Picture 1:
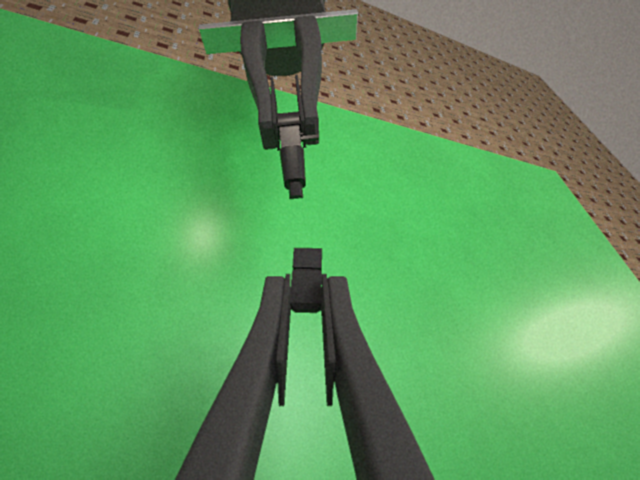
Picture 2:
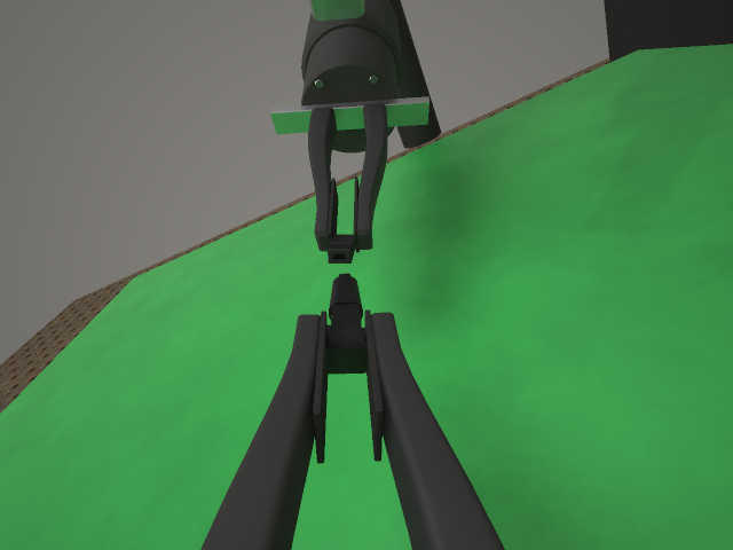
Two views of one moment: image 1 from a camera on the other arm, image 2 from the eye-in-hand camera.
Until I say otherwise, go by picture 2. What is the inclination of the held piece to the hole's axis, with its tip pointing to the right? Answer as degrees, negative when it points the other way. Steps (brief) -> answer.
Tip at (344, 276)
50 mm back along its center line: (346, 354)
If it were straight, that would be at (323, 348)
The difference has a component of 24.4 px to the right
At about 3.44 px/mm, that's 24.4 / 3.44 = 7.1 mm
Its tail end leans asin(7.1 / 50) = 8° that way, so its tip points to the left
Final answer: -8
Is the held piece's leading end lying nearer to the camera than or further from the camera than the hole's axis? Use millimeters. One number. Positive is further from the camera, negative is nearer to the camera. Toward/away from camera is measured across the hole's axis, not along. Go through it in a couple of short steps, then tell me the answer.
Picture 2: tip at (344, 276), hole at (339, 256)
Picture 1: tip at (296, 197), hole at (308, 251)
Let g be the gap along the axis, d the offset away from picture 2's camera, and s the offset to the right in picture 2
s ≈ 5.1 mm
In picture 2 it looks 6.6 mm out along the axis: 0.39 g + 0.92 d - 0.03 s = 6.6
In picture 1 it looks 23.0 mm out along the axis: 0.87 g - 0.46 d - 0.19 s = 23.0
Solving: g = 25.7 mm, d = -3.5 mm
Final answer: -3.5
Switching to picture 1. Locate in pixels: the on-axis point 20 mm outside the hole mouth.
(310, 210)
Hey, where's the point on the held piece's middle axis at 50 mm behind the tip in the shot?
(289, 123)
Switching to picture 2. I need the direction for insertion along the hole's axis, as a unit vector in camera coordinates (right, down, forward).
[0.10, -0.42, 0.90]
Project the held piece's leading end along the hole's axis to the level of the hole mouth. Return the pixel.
(351, 253)
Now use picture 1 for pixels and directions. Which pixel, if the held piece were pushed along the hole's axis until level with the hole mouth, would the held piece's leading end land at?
(292, 249)
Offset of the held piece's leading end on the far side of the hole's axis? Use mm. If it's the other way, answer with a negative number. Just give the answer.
-1.3
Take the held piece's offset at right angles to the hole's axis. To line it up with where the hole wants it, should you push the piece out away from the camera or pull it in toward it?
Push out
